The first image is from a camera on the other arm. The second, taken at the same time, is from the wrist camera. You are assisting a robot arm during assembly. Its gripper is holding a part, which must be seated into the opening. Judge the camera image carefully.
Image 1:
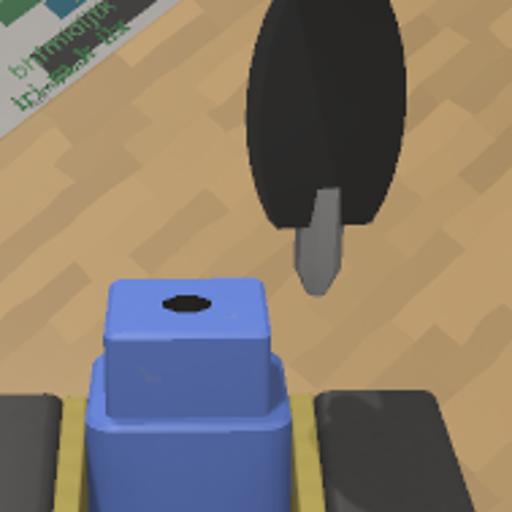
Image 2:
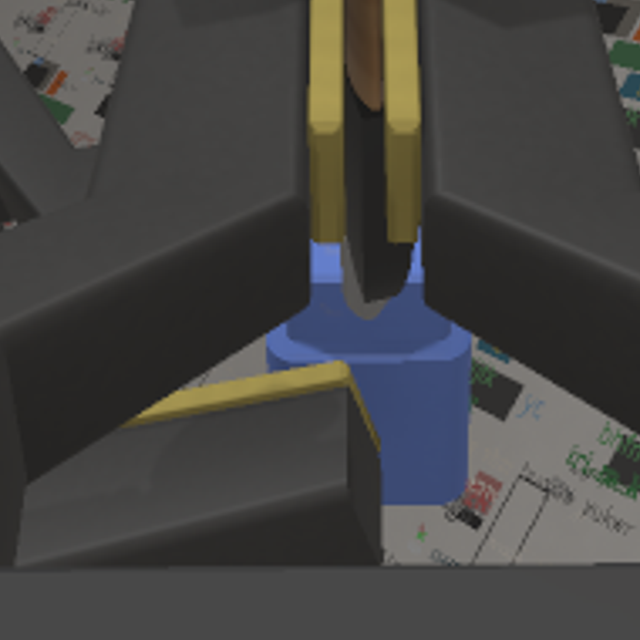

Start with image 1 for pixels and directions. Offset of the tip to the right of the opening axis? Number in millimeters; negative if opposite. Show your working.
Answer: Tip at (315,292), opening at (186,304)
Gap along the axis ≈ 0.8 mm
Pushed straight in, it lands at (315,302)
Its miss has a component of 128.8 px right
Scale that way ≈ 13.4 px/mm
Offset = 128.8 / 13.4 = 9.6 mm
=> 9.6

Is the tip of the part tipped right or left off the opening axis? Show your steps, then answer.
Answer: Tip at (315,292)
20 mm back along its center line: (330,26)
If it were straight, that would be at (320,26)
The difference has a component of 9.8 px right
At about 14.25 px/mm, that's 9.8 / 14.25 = 0.7 mm
Its rear end leans asin(0.7 / 20) = 2° that way, so its tip points left
=> Left

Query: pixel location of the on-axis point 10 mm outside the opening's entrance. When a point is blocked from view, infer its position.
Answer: (185,175)

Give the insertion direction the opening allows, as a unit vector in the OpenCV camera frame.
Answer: [0.01, 0.95, 0.32]

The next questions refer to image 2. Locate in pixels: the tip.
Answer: (367,311)

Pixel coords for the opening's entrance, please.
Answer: (367,215)

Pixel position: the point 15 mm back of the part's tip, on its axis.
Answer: (365,160)

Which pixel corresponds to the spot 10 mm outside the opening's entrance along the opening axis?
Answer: (365,115)

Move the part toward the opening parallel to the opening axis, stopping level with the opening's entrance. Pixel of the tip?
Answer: (367,319)
